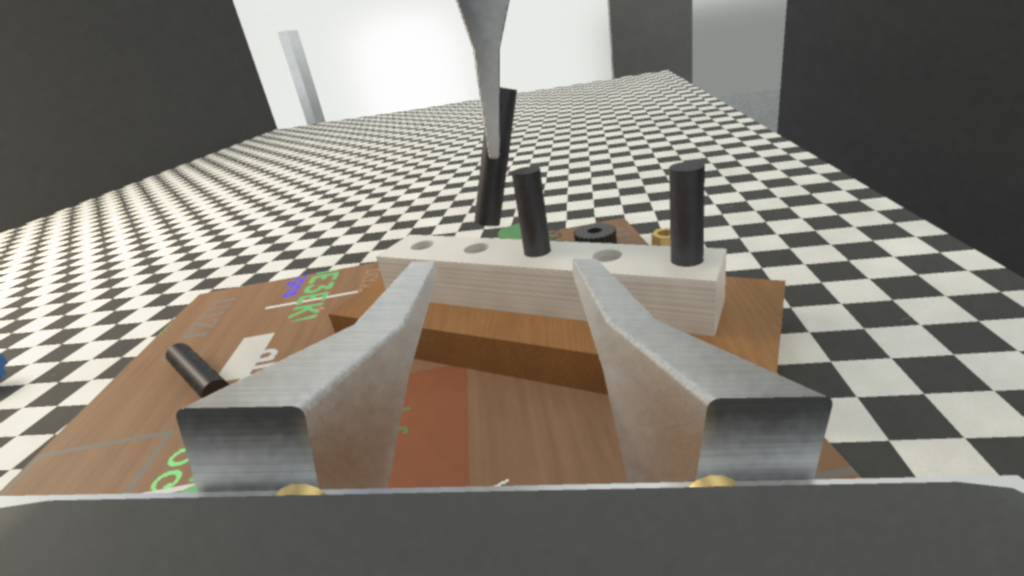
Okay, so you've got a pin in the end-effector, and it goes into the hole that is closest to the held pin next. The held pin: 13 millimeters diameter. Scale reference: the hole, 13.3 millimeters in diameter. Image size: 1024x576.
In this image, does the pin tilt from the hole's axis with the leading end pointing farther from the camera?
no
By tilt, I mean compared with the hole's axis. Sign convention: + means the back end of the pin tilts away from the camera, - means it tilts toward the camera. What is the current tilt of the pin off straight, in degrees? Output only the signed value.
+2.5
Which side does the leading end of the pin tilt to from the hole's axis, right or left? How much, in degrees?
left, 16.8 degrees
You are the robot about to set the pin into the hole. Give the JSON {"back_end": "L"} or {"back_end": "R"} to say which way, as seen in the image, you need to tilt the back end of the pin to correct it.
{"back_end": "L"}
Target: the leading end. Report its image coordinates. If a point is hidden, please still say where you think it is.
[487, 222]
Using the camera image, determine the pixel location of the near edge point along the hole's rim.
[477, 253]
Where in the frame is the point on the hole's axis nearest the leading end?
[471, 225]
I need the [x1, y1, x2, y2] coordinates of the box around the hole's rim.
[463, 243, 489, 253]
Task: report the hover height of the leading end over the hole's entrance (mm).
12.3 mm
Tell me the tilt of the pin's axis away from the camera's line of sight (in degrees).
74.6 degrees
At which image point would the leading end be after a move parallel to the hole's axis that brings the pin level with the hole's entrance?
[491, 245]
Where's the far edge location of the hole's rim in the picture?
[475, 243]
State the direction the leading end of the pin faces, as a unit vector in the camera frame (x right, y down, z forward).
[-0.13, 0.92, 0.38]
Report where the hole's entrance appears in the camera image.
[476, 248]
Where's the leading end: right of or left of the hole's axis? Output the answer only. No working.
right
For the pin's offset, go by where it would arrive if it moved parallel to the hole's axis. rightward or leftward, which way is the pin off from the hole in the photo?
rightward
